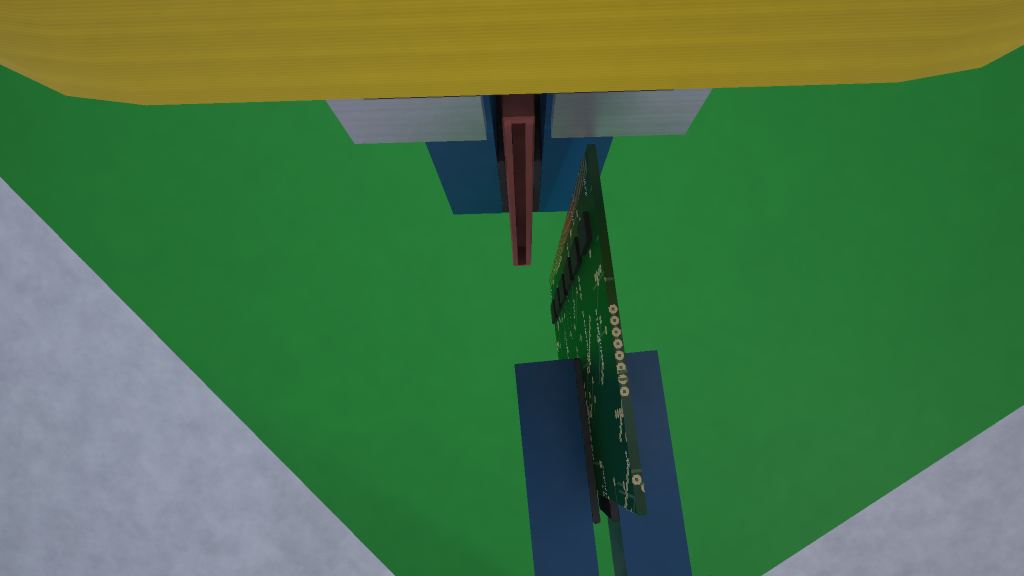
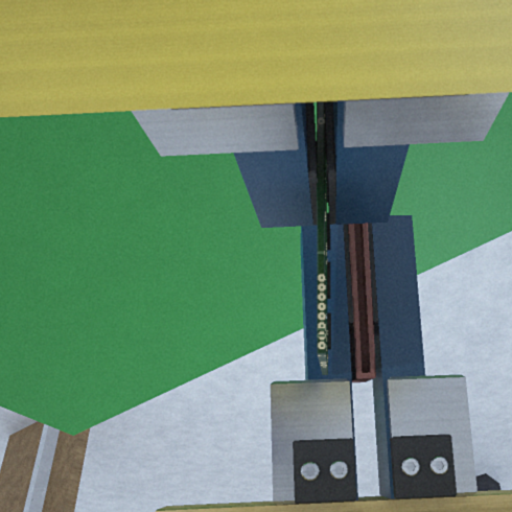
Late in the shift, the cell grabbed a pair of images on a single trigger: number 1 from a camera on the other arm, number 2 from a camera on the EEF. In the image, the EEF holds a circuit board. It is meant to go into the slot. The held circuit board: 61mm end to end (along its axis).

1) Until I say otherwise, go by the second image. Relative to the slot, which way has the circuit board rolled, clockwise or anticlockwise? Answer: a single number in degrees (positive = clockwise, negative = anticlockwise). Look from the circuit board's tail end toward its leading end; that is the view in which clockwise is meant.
2
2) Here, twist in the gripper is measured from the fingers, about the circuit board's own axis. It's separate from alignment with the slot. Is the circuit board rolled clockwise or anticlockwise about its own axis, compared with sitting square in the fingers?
Clockwise
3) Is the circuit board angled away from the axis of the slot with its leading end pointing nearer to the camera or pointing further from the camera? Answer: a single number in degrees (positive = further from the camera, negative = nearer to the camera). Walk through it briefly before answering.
Leading end at (324, 226)
50 mm back along its center line: (321, 158)
If it were straight, that would be at (338, 158)
The difference has a component of 5.0 px nearer to the camera
At about 4.23 px/mm, that's 5.0 / 4.23 = 1.2 mm
Its tail end leans asin(1.2 / 50) = 1° that way, so its leading end points further from the camera
So: 1
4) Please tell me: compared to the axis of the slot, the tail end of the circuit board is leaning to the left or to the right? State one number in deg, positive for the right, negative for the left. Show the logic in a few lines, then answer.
Leading end at (324, 226)
50 mm back along its center line: (321, 158)
If it were straight, that would be at (338, 158)
The difference has a component of 16.1 px to the left
At about 4.5 px/mm, that's 16.1 / 4.5 = 3.6 mm
Its tail end leans asin(3.6 / 50) = 4° that way, so its leading end points to the right
So: -4
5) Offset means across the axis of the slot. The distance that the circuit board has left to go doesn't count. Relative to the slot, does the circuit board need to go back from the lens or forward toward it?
Back from the lens, 4.5 mm.
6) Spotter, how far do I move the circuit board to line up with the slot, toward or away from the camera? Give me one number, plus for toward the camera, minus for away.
-4.5 mm
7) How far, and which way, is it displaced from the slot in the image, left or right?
10.0 mm left
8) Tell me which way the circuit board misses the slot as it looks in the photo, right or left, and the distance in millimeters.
Left, 10.0 millimeters
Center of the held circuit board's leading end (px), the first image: (565, 230)
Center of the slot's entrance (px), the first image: (520, 214)
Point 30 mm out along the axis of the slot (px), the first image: (523, 333)
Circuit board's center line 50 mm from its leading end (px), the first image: (591, 438)
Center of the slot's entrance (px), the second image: (358, 226)
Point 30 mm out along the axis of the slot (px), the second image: (371, 192)
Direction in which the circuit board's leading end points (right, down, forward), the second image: [0.03, 0.18, 0.98]
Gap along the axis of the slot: 4.8 mm
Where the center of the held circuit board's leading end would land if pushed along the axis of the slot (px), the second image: (323, 230)
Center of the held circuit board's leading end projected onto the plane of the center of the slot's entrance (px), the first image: (564, 211)
